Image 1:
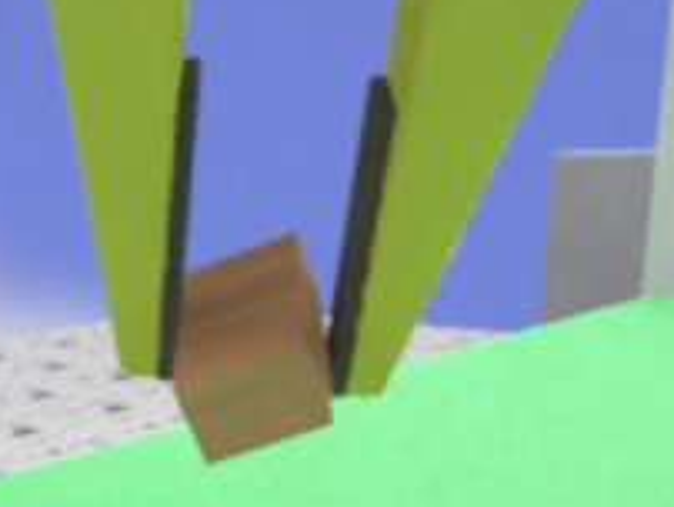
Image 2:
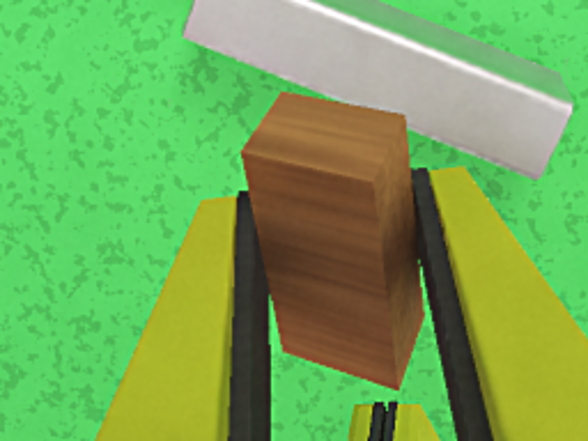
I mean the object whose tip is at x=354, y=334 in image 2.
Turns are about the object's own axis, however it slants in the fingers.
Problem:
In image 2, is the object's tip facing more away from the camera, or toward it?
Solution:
away
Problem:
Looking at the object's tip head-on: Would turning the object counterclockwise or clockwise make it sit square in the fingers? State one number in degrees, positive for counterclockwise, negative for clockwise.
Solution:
-27
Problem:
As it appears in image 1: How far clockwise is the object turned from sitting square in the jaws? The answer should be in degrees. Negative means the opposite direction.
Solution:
-27
